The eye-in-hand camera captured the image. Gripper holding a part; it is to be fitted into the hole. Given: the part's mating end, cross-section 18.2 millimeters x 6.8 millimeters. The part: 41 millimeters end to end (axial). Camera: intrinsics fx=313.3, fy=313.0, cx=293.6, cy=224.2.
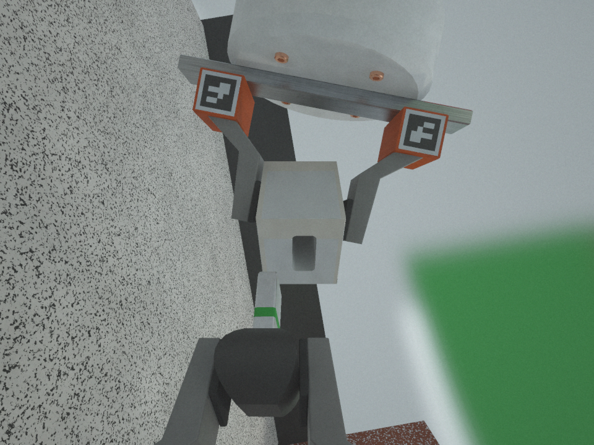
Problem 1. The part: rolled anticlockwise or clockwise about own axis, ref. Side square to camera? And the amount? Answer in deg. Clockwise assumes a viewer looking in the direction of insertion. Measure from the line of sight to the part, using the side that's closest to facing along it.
Anticlockwise, 8°
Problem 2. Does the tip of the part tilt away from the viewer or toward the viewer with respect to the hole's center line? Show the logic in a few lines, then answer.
Tip at [270, 283]
30 mm back along its center line: [264, 371]
If it were straight, that would be at [263, 367]
The difference has a component of 5.3 px away from the viewer
At about 1.37 px/mm, that's 5.3 / 1.37 = 3.9 mm
Its rear end leans asin(3.9 / 30) = 7° that way, so its tip points toward the viewer
So: Toward
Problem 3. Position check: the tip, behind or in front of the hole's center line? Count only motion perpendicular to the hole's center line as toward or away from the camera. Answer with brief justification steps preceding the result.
Tip at [270, 283], hole at [303, 254]
Gap along the axis ≈ 11.1 mm
Pushed straight in, it lands at [272, 260]
Its miss has a component of 7.1 px away from the viewer
Scale that way ≈ 1.69 px/mm
Offset = 7.1 / 1.69 = 4.2 mm
So: Behind
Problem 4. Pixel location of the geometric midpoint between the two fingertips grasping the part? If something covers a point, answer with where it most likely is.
[265, 356]
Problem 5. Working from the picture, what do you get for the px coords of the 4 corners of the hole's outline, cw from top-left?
[291, 235], [316, 235], [314, 271], [292, 271]
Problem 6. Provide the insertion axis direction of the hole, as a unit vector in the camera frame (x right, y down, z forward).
[0.01, -0.68, 0.73]
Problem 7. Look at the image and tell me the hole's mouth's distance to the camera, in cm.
12.1 cm
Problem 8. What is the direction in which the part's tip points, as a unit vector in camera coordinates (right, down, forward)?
[0.02, -0.77, 0.63]
